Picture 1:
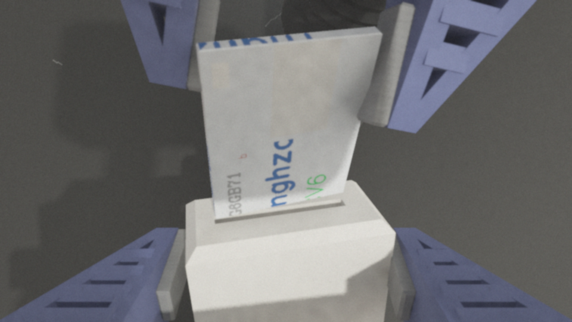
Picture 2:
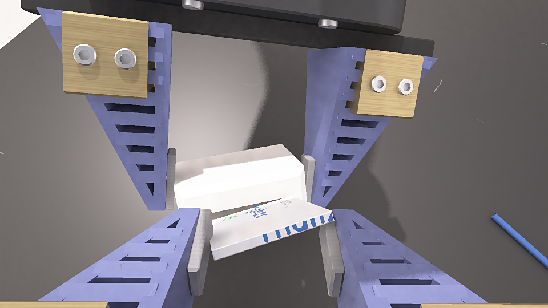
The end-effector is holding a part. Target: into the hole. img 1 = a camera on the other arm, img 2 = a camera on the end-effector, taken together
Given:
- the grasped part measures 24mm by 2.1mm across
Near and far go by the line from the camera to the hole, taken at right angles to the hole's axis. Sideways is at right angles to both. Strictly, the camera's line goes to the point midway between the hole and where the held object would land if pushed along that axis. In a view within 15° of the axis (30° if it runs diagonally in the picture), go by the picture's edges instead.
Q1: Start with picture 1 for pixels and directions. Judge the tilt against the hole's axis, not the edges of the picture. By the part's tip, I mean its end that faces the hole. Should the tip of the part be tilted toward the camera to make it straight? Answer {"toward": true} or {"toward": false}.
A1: {"toward": true}
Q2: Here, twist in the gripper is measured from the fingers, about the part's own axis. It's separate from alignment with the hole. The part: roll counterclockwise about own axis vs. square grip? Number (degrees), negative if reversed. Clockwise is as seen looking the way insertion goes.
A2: 16
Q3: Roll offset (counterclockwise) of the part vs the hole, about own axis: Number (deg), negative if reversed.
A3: 5
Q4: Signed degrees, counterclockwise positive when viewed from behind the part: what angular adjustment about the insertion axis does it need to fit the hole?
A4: -5
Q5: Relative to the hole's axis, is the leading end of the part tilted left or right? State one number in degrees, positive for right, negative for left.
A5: -4
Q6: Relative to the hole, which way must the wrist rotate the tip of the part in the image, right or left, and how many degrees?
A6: Right, 4 degrees
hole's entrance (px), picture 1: [281, 210]
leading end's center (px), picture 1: [280, 201]
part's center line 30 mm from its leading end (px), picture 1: [292, 51]
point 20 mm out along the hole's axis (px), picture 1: [278, 107]
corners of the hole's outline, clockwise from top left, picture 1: [213, 216], [341, 198], [345, 205], [214, 224]
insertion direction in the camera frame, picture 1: [0.02, 0.90, 0.44]
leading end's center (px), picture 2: [250, 212]
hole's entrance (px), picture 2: [249, 209]
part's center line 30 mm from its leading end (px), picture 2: [273, 233]
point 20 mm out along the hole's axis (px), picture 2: [266, 247]
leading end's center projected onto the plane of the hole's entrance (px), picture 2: [249, 209]
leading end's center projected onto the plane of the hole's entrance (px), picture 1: [280, 211]
